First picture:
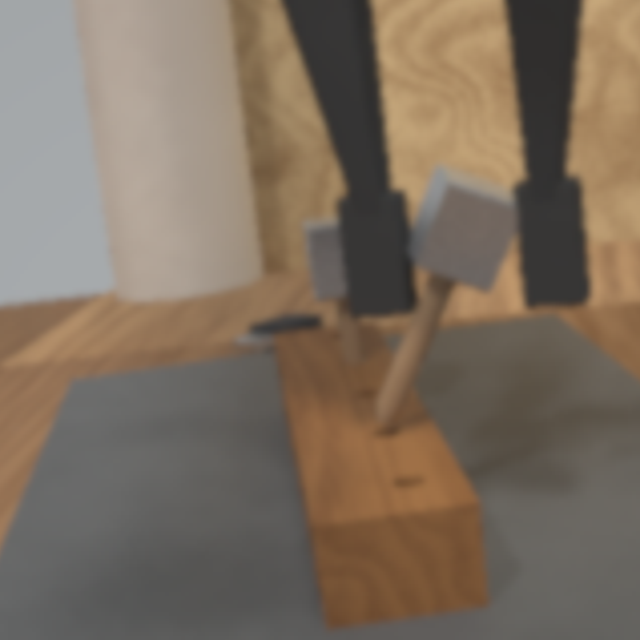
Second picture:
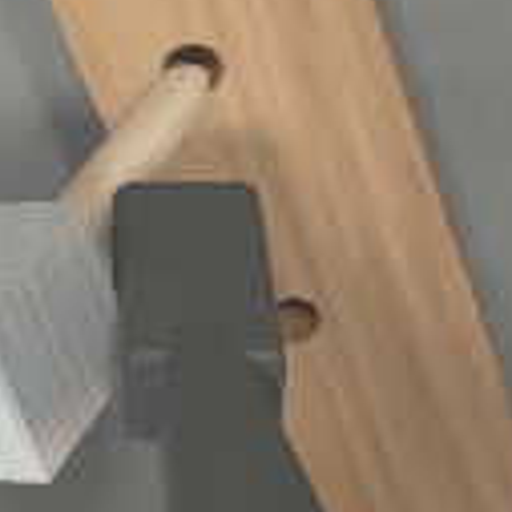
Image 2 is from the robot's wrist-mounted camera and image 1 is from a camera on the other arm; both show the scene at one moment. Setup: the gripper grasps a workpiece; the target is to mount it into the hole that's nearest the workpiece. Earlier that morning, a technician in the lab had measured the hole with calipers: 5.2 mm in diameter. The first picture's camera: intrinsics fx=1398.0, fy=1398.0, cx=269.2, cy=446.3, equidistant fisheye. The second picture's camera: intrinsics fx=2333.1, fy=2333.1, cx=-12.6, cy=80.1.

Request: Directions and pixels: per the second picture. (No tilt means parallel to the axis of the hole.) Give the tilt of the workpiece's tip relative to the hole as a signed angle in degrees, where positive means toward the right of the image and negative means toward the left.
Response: +28°

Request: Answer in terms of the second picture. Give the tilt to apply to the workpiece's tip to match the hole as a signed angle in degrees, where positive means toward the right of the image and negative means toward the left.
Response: -28°

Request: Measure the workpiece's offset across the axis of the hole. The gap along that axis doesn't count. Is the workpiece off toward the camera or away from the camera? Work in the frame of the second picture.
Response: toward the camera

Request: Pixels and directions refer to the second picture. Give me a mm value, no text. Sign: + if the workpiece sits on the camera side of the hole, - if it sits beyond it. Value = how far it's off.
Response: 0.8

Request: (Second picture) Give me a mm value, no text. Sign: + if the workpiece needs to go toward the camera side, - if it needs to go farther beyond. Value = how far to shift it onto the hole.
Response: -0.8
